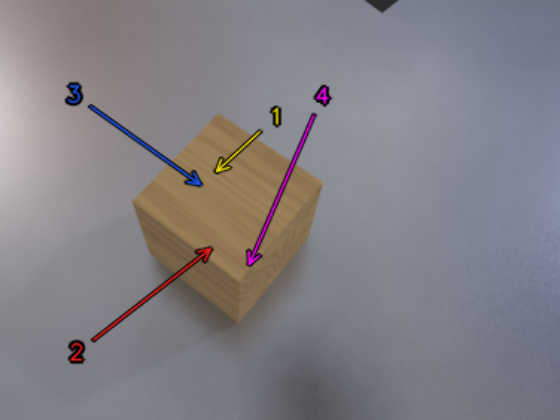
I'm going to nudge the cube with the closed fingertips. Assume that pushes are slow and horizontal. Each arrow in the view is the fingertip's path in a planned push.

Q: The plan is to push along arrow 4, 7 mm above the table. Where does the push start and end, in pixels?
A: From (313, 115) to (249, 264)

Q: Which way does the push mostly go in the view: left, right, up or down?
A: down

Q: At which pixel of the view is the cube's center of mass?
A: (228, 221)

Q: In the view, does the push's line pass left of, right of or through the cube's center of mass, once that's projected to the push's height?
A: Right of it

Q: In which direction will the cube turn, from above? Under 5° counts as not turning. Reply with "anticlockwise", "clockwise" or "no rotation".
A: clockwise
